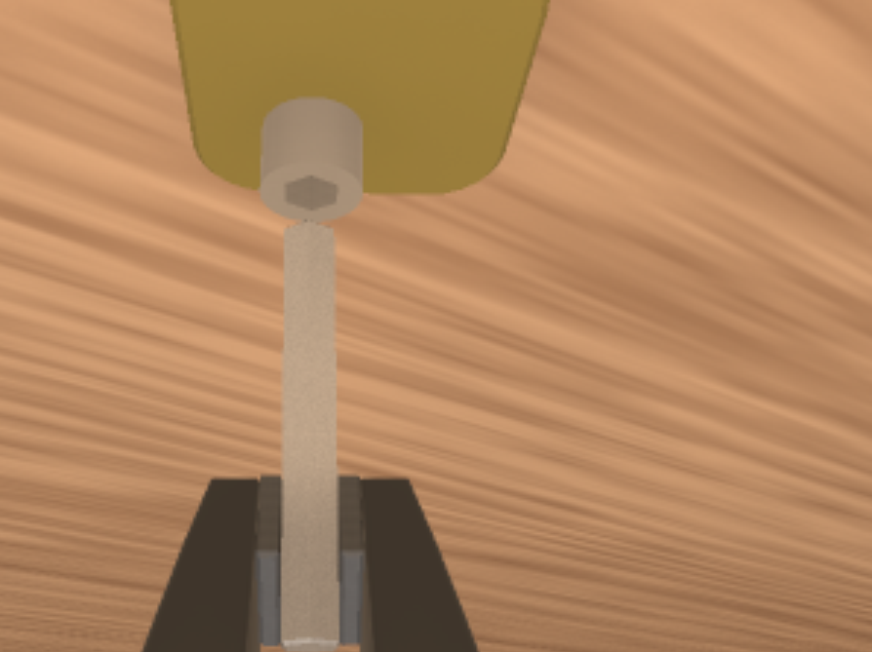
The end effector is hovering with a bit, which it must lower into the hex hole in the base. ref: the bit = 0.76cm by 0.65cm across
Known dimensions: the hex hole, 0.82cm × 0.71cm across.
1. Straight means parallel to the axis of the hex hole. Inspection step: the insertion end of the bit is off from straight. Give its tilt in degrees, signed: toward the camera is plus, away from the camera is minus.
-2°
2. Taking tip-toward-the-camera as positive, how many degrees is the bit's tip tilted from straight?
-2 degrees
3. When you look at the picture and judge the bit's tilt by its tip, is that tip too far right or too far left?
The tip is too far left.
